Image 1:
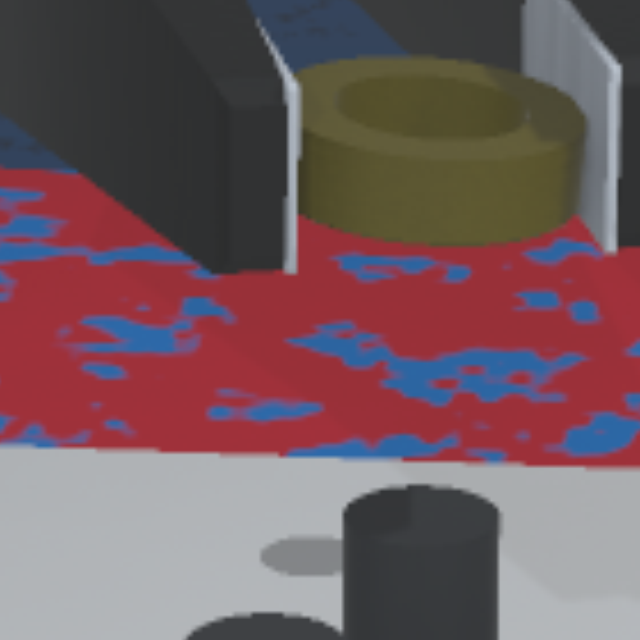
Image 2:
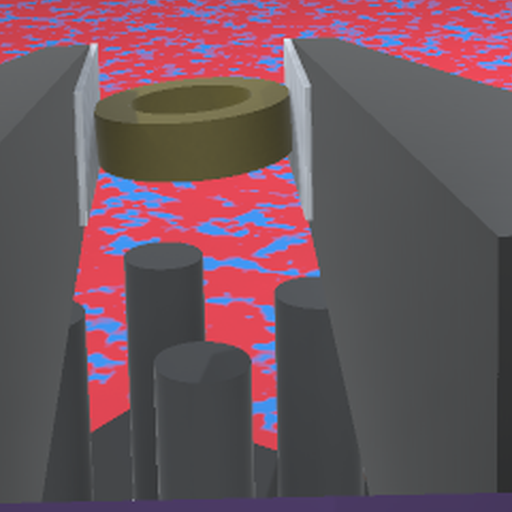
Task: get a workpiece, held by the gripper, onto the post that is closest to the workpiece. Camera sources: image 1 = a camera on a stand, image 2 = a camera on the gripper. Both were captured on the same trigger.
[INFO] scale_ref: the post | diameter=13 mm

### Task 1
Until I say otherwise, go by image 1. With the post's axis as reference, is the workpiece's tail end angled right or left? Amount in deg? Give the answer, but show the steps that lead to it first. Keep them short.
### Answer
Leading end at (424, 193)
10 mm back along its center line: (433, 76)
If it were straight, that would be at (425, 76)
The difference has a component of 8.1 px right
At about 12.44 px/mm, that's 8.1 / 12.44 = 0.7 mm
Its tail end leans asin(0.7 / 10) = 4° that way, so its leading end points left
Final answer: Right, 4°
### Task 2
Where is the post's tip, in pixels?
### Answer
(421, 515)
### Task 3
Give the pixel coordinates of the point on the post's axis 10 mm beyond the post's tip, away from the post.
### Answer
(422, 403)
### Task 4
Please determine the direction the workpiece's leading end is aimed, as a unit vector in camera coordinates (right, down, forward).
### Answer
[-0.11, 0.93, 0.36]
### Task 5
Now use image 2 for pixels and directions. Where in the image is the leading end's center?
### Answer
(196, 154)
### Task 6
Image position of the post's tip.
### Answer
(202, 361)
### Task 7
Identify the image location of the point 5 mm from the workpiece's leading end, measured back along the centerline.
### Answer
(192, 117)
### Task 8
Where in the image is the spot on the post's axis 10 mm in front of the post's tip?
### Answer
(200, 289)
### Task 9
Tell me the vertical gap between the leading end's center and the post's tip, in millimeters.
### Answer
28.4 mm
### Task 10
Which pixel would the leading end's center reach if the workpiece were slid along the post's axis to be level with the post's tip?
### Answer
(202, 361)
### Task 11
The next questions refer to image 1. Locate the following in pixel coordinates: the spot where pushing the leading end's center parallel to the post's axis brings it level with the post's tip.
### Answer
(420, 514)
